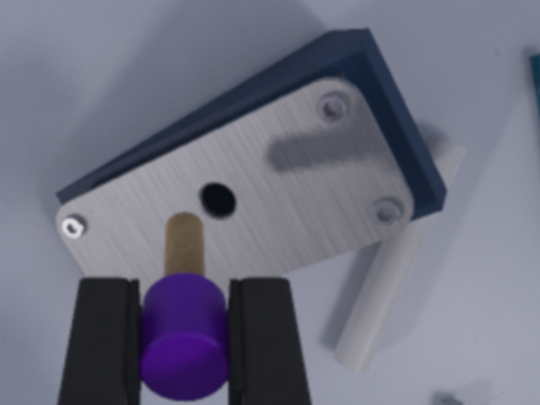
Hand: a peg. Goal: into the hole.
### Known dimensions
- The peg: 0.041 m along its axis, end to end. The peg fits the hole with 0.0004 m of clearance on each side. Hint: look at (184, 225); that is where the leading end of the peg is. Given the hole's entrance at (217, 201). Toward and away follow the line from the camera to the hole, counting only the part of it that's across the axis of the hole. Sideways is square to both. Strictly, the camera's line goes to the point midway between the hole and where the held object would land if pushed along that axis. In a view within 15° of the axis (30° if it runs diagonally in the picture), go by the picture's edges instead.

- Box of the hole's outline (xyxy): [199, 183, 235, 218]
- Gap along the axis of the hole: 19.9 mm
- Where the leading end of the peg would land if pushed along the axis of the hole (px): (219, 183)
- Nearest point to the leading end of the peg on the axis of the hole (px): (182, 244)

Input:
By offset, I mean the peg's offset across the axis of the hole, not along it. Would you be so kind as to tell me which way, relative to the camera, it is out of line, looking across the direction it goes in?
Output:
Toward the camera

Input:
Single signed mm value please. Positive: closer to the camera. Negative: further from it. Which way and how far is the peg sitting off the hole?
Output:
3.7

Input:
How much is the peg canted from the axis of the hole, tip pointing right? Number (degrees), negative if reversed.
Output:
-19.6

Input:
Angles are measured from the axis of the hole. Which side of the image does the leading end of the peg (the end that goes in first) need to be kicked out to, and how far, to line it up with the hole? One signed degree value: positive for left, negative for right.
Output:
-19.6°
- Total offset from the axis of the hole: 4.2 mm
